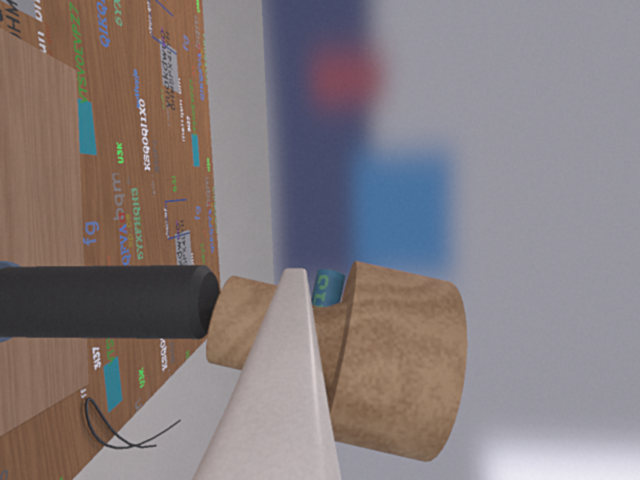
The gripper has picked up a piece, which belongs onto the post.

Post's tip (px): [210, 301]
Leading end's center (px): [221, 318]
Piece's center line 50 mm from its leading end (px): [399, 358]
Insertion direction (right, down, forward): [-1.00, 0.01, 0.09]
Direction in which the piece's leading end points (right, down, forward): [-0.98, -0.21, 0.02]
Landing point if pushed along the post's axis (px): [211, 318]

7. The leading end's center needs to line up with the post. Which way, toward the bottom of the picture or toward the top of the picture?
Up

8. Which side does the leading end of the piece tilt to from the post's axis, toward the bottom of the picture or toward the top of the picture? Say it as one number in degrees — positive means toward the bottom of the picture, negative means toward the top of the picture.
-12

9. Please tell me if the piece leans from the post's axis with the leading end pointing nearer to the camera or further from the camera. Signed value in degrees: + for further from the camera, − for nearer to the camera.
-6

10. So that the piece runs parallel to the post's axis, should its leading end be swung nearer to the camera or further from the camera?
Further

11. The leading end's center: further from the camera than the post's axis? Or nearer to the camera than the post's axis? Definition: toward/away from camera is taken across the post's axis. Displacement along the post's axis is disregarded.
Further

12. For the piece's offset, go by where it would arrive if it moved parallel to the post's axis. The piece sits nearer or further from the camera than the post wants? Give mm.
Further, 2.0 mm.
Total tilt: 14 degrees
